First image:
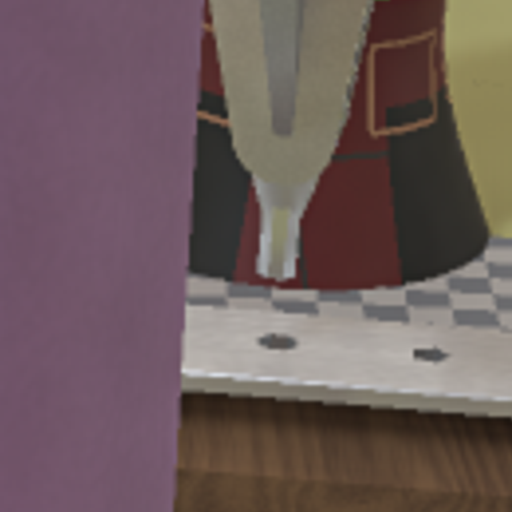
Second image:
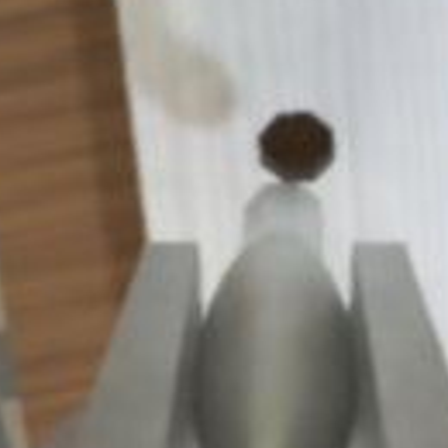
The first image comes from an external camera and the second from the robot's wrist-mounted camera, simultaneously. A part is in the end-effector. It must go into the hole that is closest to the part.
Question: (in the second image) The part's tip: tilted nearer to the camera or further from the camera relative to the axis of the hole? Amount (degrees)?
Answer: 1° further
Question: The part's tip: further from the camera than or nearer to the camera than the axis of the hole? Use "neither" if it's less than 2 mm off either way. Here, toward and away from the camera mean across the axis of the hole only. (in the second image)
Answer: neither
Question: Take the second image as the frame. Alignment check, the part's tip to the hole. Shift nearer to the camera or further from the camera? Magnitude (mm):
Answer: 1 mm nearer
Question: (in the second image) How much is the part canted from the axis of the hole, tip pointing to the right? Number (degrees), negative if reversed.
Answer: +1
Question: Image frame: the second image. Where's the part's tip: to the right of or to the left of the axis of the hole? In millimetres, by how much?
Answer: 1 mm left
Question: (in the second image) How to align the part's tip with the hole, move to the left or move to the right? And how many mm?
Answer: 1 mm right
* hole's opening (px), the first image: [278, 342]
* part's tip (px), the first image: [276, 272]
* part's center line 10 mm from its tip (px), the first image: [281, 214]
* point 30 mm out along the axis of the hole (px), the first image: [289, 168]
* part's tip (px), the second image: [284, 216]
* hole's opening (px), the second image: [296, 147]
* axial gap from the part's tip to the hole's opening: 12 mm
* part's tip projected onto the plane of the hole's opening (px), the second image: [284, 160]
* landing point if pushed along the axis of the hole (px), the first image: [271, 339]
